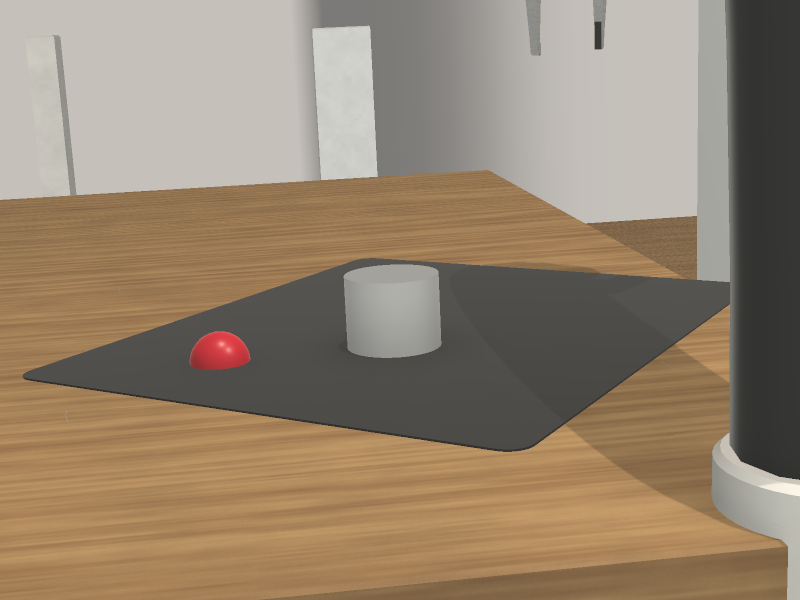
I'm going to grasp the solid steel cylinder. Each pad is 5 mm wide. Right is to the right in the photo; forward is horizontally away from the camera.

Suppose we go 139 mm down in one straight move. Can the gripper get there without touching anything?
Yes
